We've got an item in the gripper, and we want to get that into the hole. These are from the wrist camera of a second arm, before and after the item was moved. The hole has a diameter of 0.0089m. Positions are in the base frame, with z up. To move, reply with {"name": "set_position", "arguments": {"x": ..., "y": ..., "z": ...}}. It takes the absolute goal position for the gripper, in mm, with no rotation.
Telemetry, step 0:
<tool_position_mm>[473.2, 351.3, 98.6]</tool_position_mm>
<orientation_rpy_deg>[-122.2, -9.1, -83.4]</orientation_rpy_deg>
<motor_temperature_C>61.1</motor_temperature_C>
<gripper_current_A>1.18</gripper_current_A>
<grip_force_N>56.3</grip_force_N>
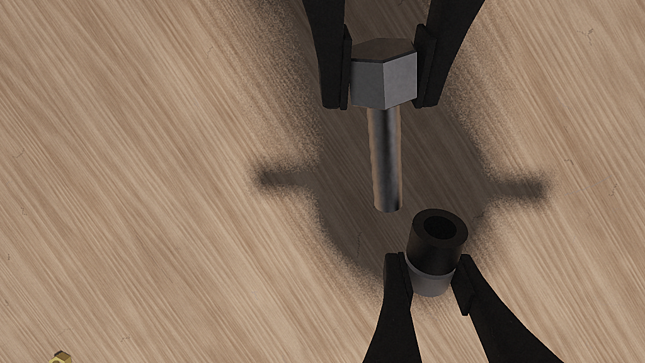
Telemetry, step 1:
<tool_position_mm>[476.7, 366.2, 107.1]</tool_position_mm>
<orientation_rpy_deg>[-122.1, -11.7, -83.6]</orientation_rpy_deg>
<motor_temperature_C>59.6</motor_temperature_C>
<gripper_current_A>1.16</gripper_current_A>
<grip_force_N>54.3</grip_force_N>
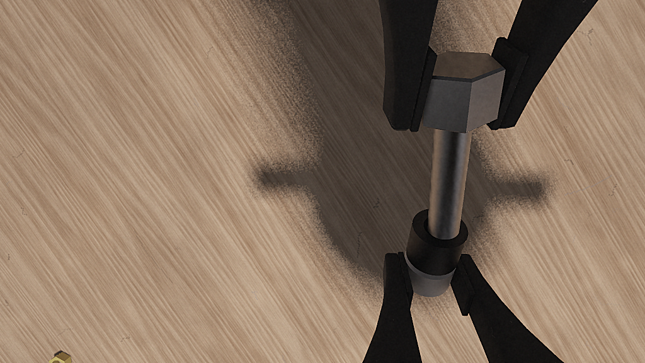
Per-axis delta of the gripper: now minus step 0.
[3.5, 14.9, 8.5]

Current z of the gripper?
107.1

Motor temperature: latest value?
59.6 C
